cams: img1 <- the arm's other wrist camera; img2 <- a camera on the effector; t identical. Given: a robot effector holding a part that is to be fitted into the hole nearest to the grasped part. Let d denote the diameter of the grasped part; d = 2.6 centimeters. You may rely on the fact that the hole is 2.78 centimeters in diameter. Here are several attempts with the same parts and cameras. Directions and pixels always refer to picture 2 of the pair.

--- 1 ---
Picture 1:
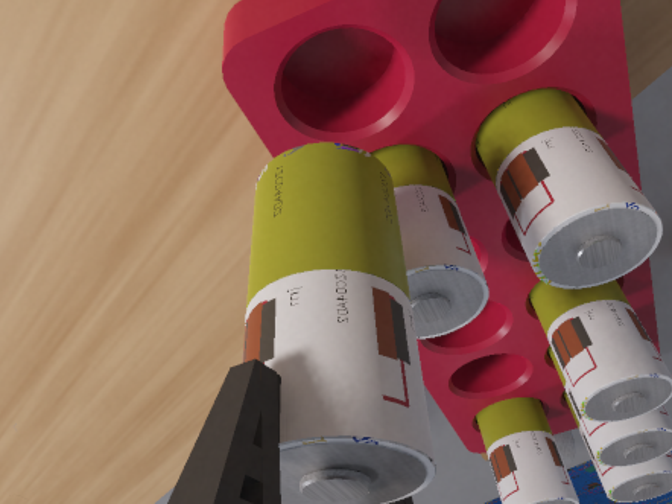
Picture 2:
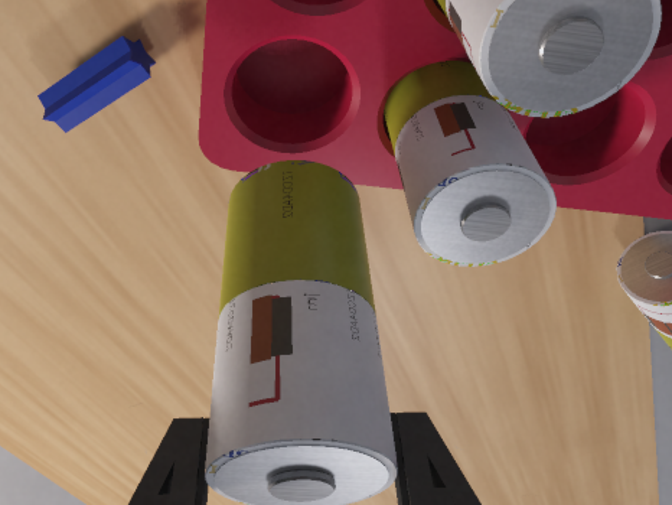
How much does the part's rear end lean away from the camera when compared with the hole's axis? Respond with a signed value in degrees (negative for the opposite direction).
5
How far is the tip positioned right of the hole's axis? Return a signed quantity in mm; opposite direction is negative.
0.1
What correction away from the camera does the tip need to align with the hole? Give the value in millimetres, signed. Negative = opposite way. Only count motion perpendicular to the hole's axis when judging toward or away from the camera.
-8.6
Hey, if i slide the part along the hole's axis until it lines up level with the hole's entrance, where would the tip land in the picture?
[293, 130]
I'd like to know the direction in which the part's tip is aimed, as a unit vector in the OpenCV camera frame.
[-0.02, -0.68, 0.74]

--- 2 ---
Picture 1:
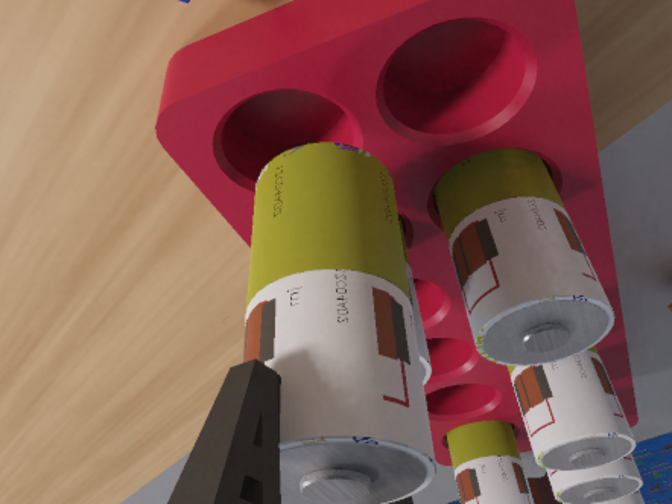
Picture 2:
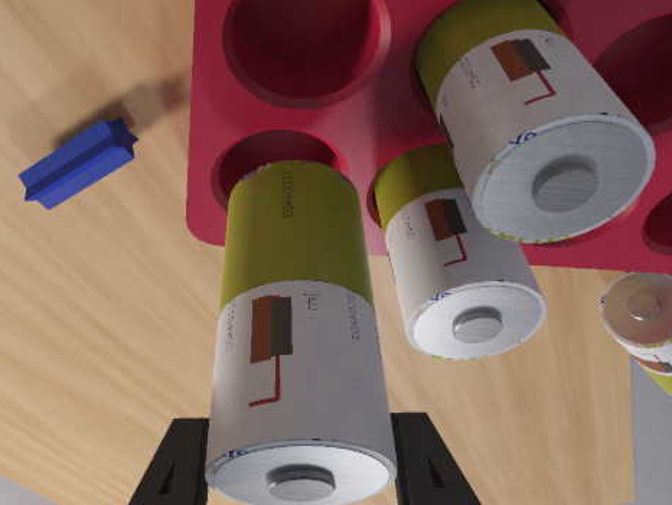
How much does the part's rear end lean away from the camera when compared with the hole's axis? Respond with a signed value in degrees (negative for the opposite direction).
2
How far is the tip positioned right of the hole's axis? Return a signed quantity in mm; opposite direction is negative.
2.6
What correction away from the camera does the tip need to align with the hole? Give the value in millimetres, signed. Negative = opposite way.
6.1
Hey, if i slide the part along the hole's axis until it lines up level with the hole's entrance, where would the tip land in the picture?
[291, 161]
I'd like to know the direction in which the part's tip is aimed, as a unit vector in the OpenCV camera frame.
[-0.02, -0.68, 0.74]

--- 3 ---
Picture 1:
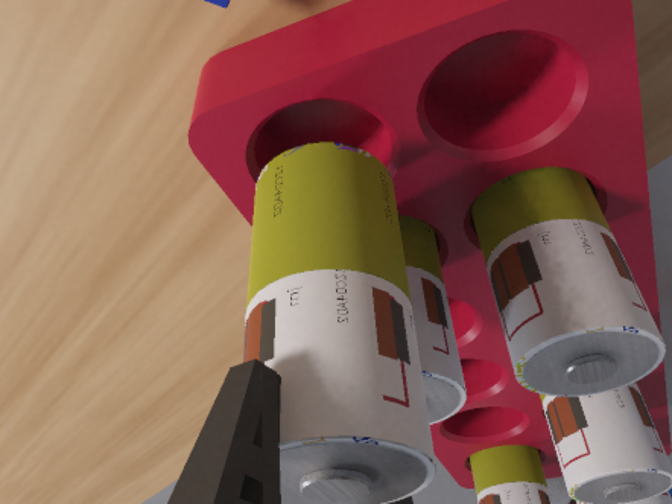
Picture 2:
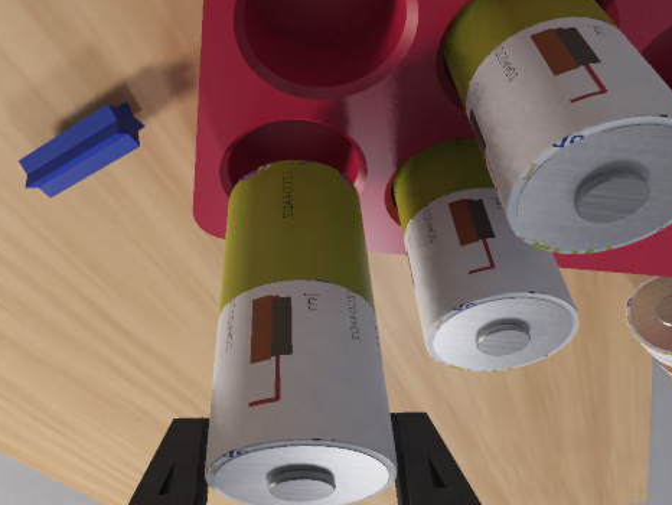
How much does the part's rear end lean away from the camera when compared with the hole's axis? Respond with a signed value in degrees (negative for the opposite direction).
0
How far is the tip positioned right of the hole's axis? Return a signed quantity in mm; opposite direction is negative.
0.0
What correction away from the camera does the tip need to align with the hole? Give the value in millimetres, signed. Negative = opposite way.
0.0
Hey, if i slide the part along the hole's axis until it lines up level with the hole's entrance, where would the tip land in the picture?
[293, 176]
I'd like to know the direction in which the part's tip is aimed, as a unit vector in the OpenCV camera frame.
[-0.02, -0.68, 0.74]

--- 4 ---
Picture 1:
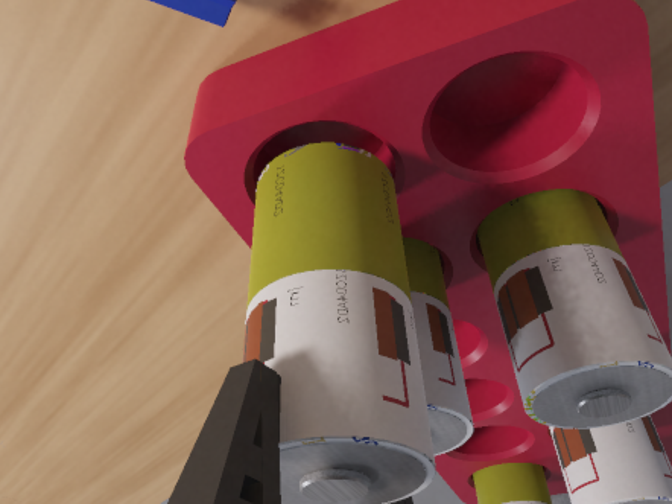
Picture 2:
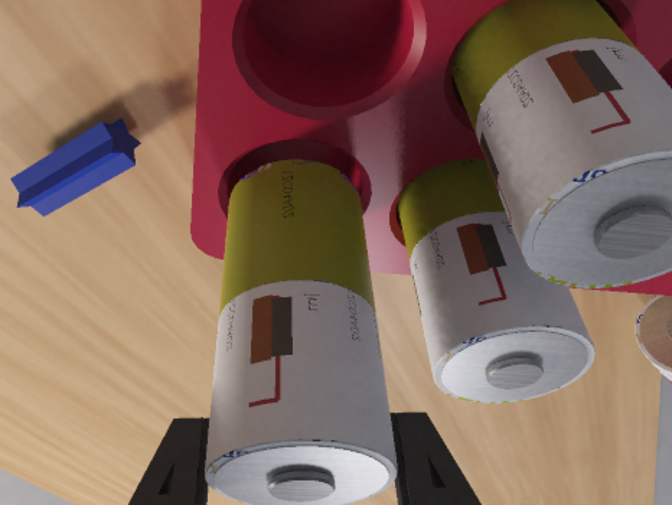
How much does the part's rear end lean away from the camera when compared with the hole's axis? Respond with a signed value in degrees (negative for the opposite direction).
0
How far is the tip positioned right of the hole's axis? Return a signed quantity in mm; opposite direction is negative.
-0.1
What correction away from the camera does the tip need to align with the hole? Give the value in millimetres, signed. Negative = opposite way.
0.2
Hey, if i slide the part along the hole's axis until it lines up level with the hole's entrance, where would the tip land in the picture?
[294, 196]
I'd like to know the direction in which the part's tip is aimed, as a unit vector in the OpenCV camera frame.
[-0.01, -0.68, 0.73]

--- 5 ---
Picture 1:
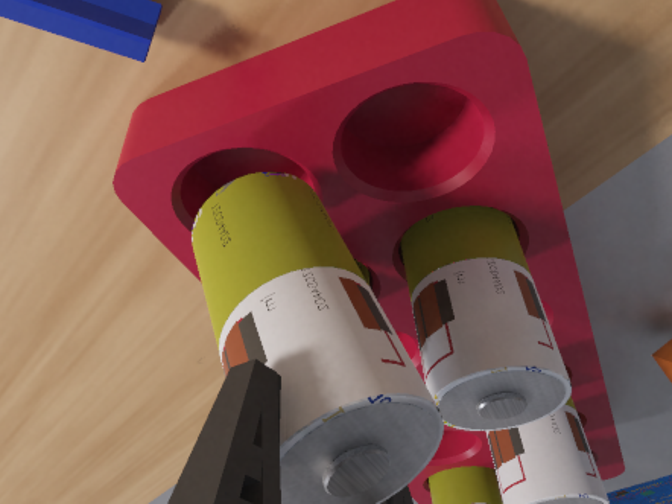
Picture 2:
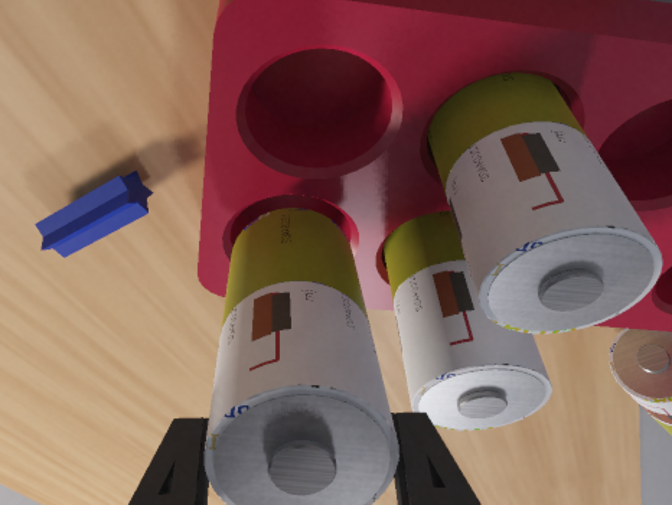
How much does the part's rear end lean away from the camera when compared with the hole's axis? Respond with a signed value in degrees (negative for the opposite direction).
-19
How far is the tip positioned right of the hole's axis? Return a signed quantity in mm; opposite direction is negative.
0.2
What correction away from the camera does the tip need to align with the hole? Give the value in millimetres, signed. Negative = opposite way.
2.9
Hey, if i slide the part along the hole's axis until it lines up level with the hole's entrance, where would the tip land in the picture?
[291, 234]
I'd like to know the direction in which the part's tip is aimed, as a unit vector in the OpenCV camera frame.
[-0.03, -0.37, 0.93]

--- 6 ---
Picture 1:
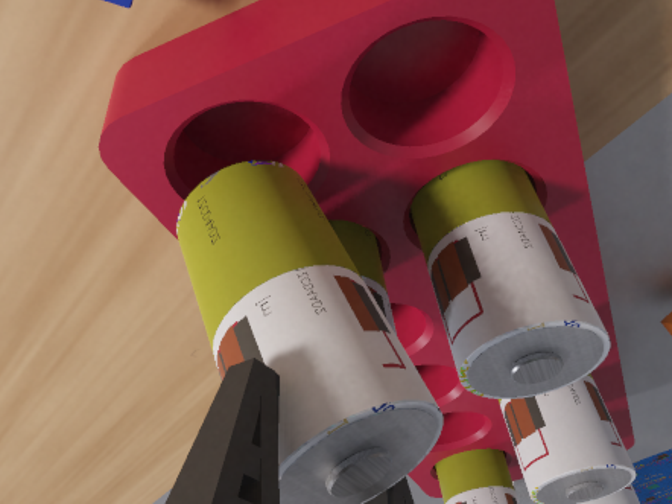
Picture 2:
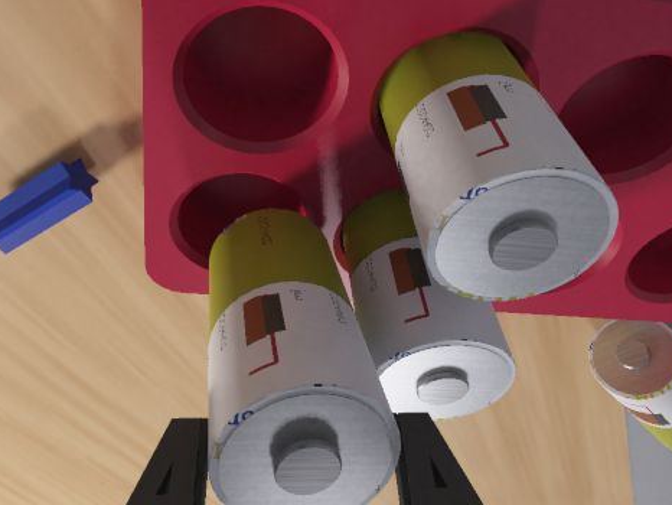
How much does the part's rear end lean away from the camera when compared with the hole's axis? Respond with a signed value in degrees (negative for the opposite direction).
-16
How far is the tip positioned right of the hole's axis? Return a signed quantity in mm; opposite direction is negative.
6.1
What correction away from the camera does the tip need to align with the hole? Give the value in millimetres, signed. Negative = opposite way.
-5.0
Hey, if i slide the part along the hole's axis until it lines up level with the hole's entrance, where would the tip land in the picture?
[270, 244]
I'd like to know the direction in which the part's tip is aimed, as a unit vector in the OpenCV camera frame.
[-0.13, -0.37, 0.92]
